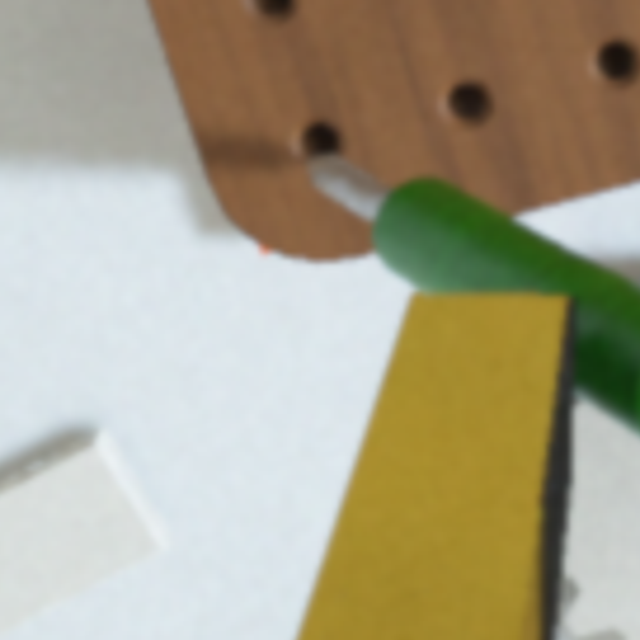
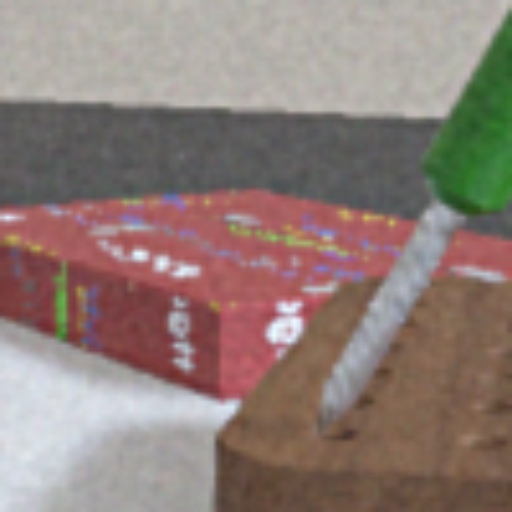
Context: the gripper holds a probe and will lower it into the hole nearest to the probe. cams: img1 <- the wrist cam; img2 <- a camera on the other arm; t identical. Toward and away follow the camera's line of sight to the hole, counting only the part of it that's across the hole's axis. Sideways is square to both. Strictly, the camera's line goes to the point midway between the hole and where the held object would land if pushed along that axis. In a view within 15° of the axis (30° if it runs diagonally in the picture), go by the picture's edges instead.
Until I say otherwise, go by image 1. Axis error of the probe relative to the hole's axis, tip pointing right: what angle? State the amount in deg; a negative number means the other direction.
-23

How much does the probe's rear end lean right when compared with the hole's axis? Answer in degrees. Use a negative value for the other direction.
23

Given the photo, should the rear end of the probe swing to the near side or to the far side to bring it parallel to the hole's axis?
Far side

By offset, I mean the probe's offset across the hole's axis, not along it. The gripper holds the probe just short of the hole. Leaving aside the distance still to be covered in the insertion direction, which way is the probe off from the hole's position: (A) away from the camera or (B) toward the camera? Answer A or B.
A
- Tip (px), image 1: [309, 161]
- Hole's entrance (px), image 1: [318, 143]
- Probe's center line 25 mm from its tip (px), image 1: [405, 219]
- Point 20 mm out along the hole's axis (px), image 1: [282, 209]
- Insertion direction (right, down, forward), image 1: [0.03, -0.19, 0.98]
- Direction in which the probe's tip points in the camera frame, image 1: [-0.45, -0.11, 0.89]
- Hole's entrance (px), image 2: [331, 433]
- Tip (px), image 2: [316, 433]
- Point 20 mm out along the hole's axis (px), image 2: [335, 234]
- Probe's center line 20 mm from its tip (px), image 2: [416, 264]
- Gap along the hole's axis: 0.3 mm
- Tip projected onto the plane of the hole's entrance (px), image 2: [316, 436]
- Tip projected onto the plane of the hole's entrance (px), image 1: [309, 160]
